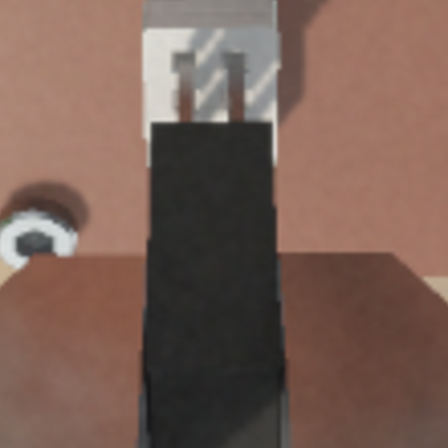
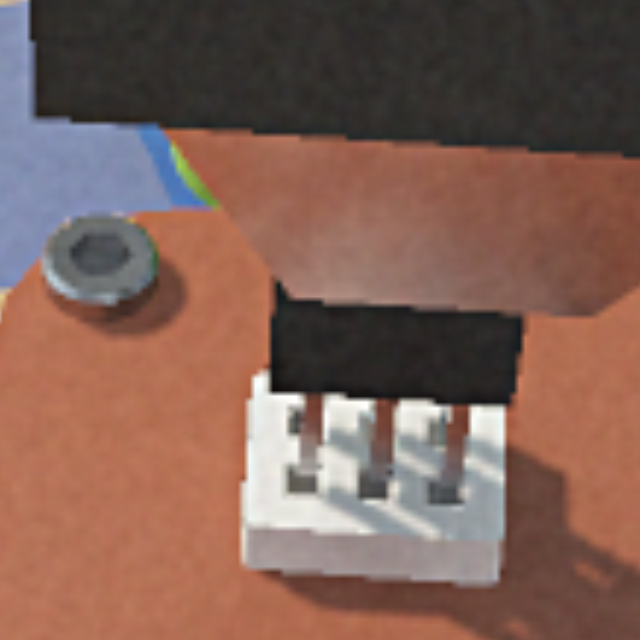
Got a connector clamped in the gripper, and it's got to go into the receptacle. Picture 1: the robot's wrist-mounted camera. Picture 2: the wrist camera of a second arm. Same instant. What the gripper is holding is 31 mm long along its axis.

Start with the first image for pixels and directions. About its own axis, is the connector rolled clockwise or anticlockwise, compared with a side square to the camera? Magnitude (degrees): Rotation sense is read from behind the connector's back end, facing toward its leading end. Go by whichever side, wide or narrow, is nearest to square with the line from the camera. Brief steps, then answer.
Across its leading end, its midline runs from (178, 109) to (243, 108)
Square to the camera, that would run from (178, 109) to (243, 108)
So it's rolled about 0°
So: 0°
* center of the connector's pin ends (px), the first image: (210, 109)
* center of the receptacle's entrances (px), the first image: (210, 101)
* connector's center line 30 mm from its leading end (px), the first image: (214, 425)
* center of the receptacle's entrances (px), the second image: (376, 455)
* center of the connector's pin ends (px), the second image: (380, 442)
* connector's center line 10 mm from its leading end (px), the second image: (393, 310)
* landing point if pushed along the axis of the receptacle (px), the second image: (379, 455)
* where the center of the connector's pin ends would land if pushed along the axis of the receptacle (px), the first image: (210, 99)
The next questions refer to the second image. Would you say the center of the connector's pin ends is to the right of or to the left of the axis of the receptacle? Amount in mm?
right, 0.2 mm
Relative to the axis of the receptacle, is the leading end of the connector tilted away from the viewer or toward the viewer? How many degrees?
0°
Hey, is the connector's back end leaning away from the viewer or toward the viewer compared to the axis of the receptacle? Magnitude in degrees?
0°
